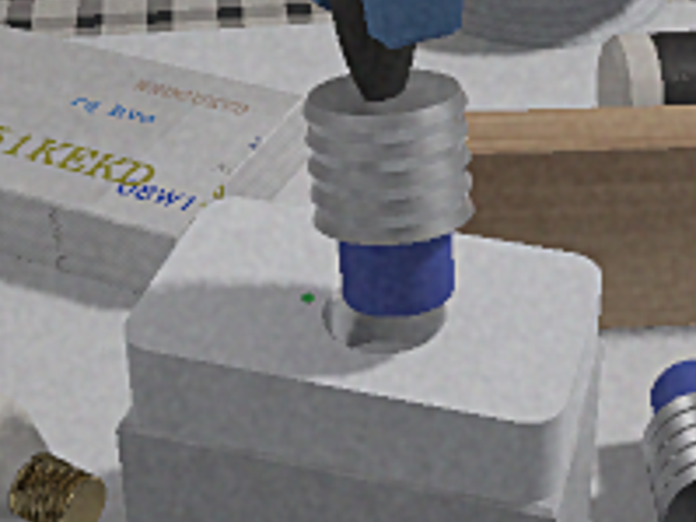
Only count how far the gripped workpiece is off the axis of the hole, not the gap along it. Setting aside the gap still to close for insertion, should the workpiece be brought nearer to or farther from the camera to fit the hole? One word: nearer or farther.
farther

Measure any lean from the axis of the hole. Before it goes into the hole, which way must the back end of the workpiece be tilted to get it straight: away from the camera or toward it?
The back end must be tilted 13.8° toward the camera.

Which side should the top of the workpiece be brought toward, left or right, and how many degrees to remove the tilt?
Right, 3.9°

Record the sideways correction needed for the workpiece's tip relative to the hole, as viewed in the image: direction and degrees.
Left, 3.9°

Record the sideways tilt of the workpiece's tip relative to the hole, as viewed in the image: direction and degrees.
Right, 3.9°

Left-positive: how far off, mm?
-2.2 mm
